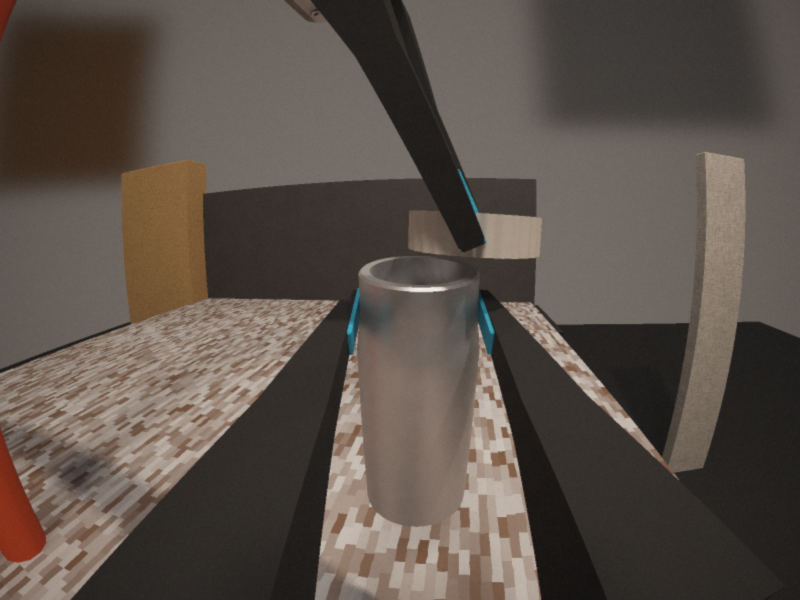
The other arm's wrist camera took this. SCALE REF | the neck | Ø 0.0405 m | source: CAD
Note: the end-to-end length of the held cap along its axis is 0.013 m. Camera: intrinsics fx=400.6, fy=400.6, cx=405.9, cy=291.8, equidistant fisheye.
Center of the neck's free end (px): (419, 269)
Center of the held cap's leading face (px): (473, 250)
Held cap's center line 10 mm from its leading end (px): (475, 222)
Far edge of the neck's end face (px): (422, 255)
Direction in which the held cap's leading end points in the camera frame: [-0.03, 0.98, 0.20]
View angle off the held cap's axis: 85°
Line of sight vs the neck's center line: 74°
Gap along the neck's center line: 4.8 mm
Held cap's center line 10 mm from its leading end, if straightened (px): (475, 222)
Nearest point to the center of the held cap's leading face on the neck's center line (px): (419, 255)
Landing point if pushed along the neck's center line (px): (473, 263)

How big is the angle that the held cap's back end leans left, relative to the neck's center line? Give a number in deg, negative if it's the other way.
-1

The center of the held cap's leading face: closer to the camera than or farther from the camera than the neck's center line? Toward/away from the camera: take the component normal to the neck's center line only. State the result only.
Farther

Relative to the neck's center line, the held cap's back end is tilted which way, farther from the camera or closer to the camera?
Farther

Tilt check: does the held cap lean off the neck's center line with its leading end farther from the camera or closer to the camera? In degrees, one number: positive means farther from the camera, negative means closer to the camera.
-8
